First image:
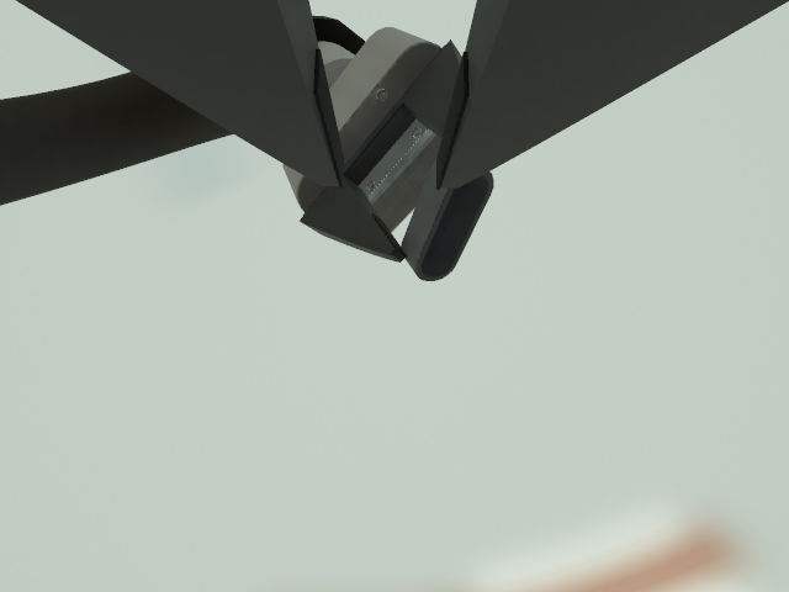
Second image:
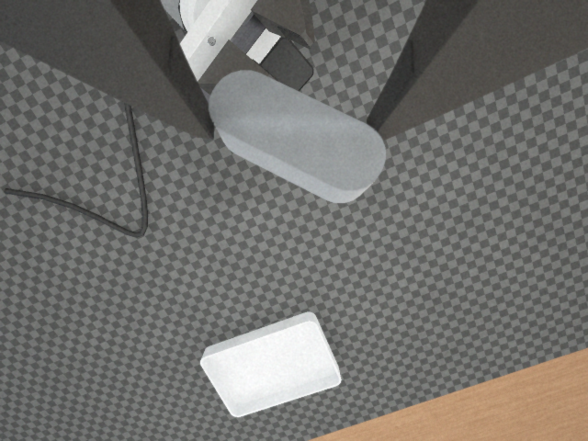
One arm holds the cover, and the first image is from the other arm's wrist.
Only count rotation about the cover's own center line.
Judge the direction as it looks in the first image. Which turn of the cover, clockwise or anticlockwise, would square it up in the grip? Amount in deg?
26.9° clockwise

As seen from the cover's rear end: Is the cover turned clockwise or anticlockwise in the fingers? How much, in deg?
26.9° clockwise

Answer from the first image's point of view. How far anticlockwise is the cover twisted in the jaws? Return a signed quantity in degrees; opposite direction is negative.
+26.9

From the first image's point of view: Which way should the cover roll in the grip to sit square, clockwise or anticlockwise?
Clockwise
